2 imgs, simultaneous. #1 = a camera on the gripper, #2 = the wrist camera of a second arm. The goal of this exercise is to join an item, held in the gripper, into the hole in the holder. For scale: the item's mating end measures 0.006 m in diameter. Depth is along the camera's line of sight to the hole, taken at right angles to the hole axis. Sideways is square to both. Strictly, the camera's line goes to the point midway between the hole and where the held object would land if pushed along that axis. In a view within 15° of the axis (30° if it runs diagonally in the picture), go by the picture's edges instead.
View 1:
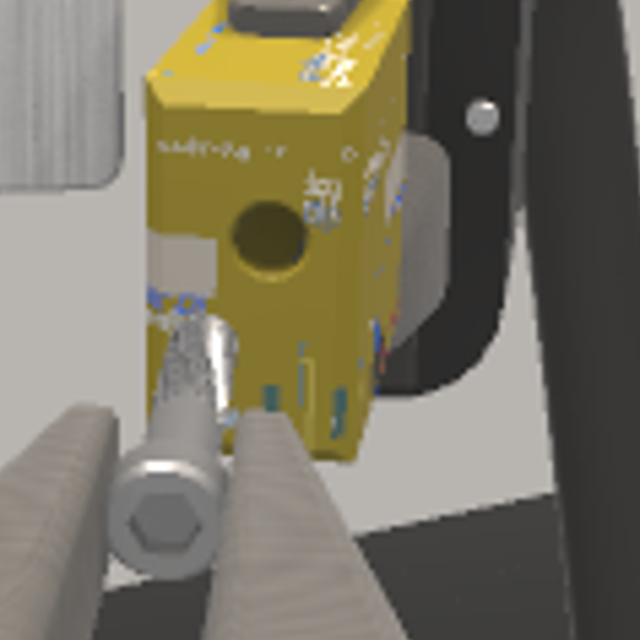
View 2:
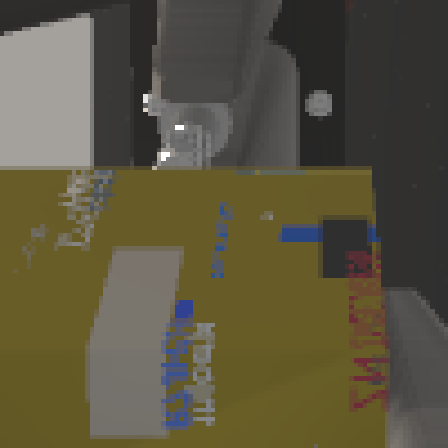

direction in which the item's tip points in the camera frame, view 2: [-0.01, 0.26, -0.97]
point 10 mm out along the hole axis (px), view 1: [253, 272]
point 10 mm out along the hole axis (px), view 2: [149, 242]
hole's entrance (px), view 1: [269, 240]

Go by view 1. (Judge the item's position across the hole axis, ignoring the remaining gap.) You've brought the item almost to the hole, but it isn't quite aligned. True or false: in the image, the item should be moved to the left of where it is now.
False

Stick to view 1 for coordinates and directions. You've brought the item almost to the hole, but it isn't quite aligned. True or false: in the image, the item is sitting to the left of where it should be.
True

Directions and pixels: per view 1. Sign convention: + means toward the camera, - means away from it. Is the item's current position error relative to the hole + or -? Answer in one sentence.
The error is -.

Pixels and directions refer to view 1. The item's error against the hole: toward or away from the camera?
Away
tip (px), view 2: [176, 181]
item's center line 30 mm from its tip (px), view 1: [173, 483]
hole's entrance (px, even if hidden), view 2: [142, 276]

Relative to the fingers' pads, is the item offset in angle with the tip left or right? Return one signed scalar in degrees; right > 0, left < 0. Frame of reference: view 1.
0
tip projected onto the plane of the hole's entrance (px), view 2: [159, 258]
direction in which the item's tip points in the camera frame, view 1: [0.04, -0.36, 0.93]
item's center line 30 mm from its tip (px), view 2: [193, 130]
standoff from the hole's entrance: 25 mm
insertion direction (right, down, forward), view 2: [0.00, 0.35, -0.94]
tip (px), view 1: [203, 344]
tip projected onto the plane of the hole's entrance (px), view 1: [248, 258]

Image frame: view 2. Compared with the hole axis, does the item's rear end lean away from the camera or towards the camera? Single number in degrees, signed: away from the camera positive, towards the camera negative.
5

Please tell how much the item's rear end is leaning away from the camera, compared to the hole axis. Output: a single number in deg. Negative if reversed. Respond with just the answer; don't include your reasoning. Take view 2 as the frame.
5
